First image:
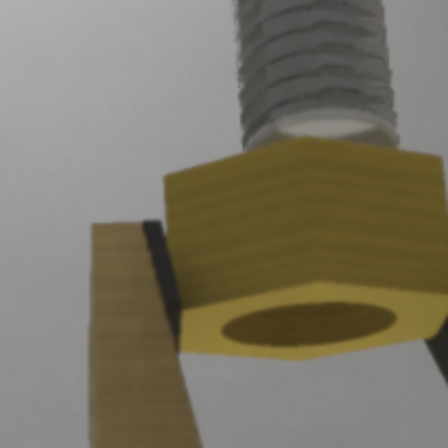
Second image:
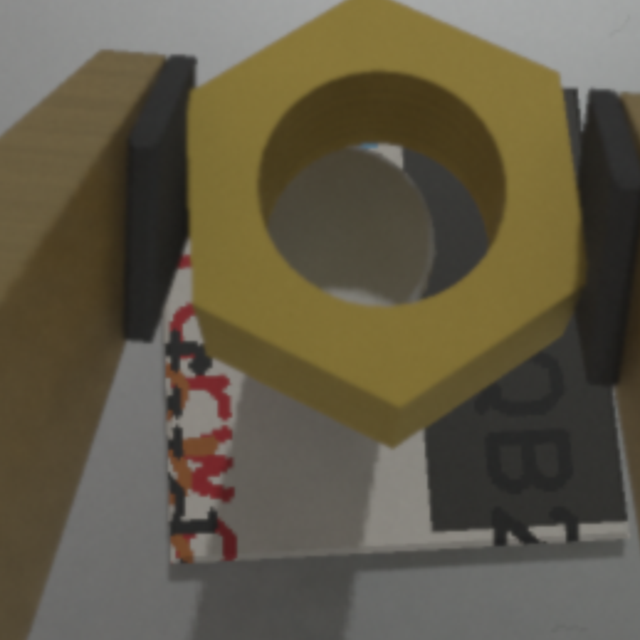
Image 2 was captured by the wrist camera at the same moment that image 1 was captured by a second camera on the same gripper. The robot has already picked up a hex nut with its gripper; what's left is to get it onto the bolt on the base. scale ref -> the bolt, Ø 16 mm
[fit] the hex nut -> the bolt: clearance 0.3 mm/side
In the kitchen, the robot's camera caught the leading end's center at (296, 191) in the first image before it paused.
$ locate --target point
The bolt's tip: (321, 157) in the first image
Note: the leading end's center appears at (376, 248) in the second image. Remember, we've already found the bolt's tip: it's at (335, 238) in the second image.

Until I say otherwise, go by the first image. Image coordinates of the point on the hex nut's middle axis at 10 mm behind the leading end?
(305, 289)
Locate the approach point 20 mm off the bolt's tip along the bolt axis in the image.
(338, 342)
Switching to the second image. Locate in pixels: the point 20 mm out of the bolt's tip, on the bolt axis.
(341, 180)
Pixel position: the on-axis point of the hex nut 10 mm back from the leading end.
(380, 202)
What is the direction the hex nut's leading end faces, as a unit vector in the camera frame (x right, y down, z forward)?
[0.03, 0.44, 0.90]
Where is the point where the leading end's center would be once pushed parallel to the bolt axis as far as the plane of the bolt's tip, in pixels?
(373, 259)
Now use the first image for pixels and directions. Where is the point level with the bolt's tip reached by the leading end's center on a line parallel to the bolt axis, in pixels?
(293, 150)
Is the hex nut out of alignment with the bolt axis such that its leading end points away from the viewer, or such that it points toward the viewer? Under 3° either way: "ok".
toward
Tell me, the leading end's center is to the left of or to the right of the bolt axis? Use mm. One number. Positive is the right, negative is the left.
-2.7
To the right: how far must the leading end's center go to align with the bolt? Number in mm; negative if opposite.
2.7
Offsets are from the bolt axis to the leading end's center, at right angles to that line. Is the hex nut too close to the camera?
Yes.
